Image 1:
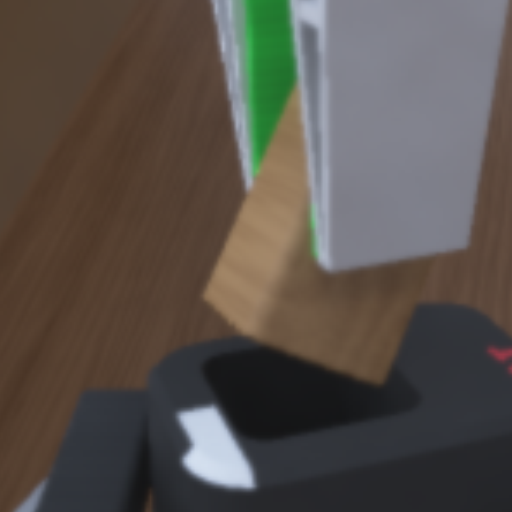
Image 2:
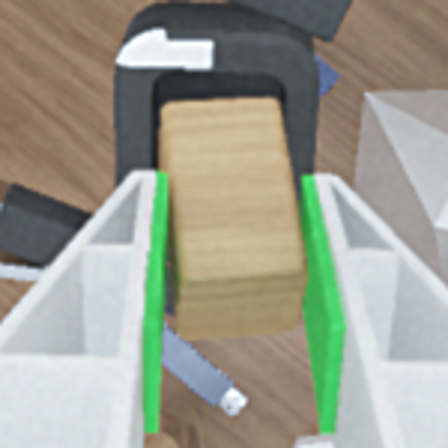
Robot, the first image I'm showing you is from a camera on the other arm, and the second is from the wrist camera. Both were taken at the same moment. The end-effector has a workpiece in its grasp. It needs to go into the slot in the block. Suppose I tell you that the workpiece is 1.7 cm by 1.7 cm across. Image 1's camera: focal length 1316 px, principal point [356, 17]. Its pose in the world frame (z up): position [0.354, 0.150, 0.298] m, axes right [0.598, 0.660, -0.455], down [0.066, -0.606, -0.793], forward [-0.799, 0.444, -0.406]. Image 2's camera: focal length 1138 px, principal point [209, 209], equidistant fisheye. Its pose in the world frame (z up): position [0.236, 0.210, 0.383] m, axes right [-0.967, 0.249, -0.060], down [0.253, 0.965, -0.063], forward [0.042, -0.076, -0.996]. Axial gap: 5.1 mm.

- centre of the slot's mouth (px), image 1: [308, 382]
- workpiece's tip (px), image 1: [289, 342]
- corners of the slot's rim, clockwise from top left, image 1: [193, 358], [360, 328], [432, 407], [245, 446]
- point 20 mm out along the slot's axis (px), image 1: [304, 207]
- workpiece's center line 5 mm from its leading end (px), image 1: [308, 298]
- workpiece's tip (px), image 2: [217, 135]
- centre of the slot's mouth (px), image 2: [217, 134]
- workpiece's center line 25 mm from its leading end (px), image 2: [237, 280]
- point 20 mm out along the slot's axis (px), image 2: [215, 190]
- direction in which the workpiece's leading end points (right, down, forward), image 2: [-0.11, -0.82, 0.56]
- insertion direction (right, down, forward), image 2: [0.02, -0.45, 0.90]
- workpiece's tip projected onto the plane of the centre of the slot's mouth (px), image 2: [217, 122]
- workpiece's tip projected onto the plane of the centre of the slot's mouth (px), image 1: [290, 385]
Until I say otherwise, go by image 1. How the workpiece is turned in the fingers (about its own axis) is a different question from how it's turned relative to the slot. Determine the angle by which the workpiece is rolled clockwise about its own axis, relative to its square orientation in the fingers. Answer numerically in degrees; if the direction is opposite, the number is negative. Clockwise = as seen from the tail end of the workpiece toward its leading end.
1
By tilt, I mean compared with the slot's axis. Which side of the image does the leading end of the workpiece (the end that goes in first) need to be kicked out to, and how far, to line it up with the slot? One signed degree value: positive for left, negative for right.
-25°
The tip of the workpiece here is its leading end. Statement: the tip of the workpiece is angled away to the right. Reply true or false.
false
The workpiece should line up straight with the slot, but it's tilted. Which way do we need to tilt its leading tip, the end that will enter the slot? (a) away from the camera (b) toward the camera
a
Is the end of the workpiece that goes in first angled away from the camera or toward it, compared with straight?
toward
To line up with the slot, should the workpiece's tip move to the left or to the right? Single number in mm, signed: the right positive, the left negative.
1.9
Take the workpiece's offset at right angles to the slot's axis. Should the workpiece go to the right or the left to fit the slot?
It should go to the right.
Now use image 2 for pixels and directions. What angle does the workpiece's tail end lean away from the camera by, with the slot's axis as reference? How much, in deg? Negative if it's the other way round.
29
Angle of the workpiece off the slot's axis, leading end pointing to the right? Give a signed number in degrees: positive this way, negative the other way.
-8
